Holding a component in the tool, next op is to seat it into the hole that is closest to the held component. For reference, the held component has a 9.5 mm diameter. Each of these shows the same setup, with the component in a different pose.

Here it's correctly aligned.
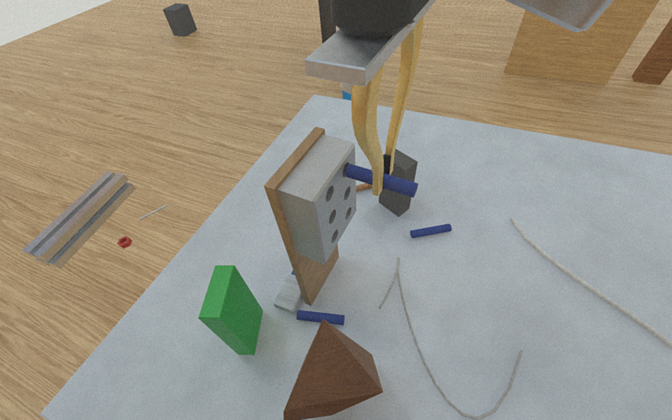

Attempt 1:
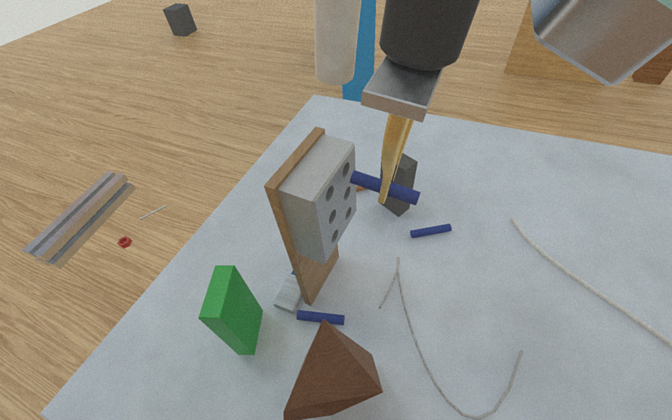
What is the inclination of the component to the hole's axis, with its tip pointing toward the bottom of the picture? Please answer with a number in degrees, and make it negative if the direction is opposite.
-2
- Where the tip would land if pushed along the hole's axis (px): [346, 174]
